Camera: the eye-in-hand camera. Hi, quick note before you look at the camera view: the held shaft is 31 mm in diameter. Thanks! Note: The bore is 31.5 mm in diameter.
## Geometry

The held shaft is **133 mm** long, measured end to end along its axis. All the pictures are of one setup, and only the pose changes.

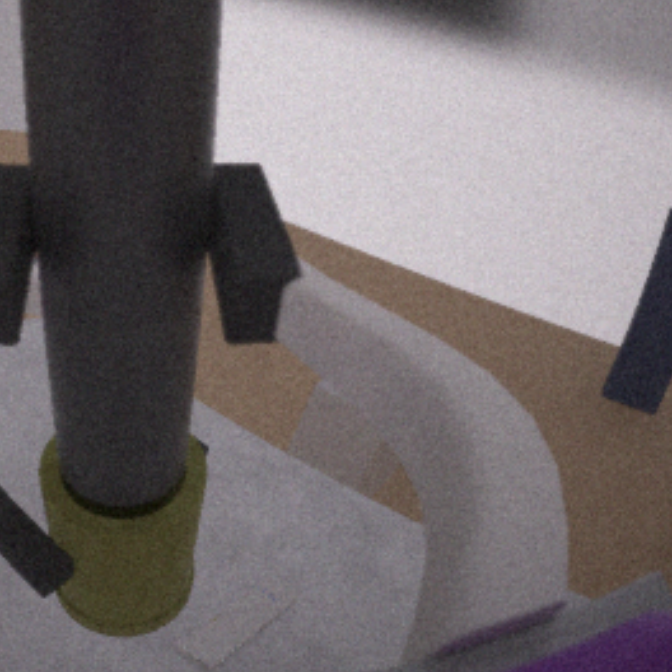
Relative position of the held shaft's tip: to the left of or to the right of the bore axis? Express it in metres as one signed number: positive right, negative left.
-0.0001
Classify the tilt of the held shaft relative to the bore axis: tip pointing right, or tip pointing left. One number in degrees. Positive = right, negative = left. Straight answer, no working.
0
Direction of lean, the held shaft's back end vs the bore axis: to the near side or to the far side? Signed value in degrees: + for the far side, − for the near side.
0
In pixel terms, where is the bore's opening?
(122, 467)

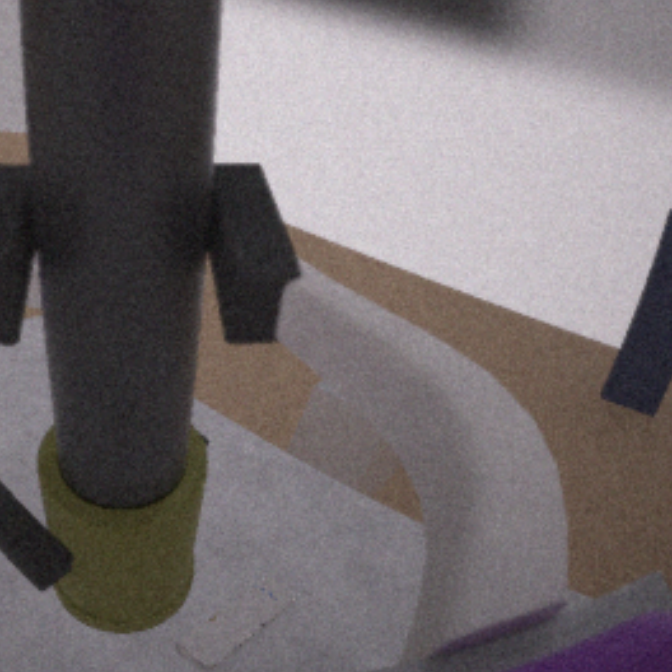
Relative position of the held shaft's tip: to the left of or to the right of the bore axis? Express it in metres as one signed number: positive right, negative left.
+0.0001
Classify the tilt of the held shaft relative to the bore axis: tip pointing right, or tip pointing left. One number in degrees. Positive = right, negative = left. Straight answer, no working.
0
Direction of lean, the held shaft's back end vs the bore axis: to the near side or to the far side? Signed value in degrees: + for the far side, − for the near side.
0
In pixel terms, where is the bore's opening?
(122, 458)
